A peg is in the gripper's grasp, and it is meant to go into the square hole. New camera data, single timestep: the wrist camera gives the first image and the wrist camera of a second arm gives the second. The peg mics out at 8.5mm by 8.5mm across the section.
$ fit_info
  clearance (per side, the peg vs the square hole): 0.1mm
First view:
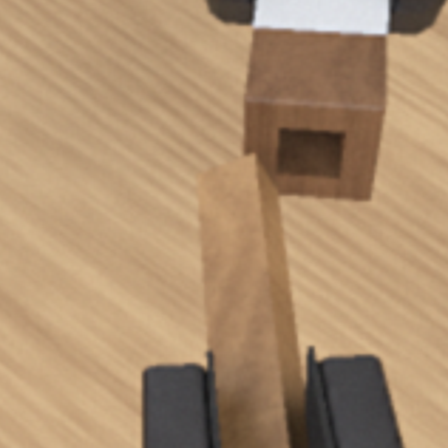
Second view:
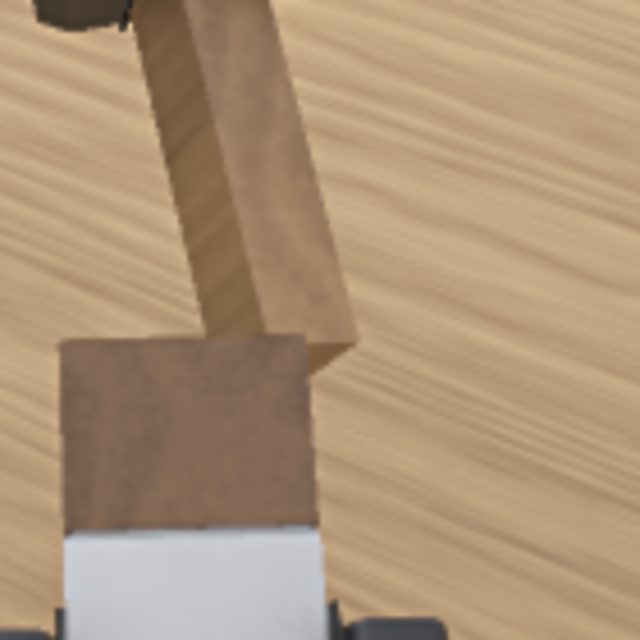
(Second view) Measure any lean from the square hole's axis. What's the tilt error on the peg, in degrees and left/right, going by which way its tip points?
10° right
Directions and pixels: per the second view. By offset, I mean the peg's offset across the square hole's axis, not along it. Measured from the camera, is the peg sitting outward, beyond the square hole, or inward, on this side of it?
Outward
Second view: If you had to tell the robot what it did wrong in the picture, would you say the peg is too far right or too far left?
I'd say it's too far right.
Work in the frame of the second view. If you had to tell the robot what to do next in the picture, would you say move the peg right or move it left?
I'd say move it left.
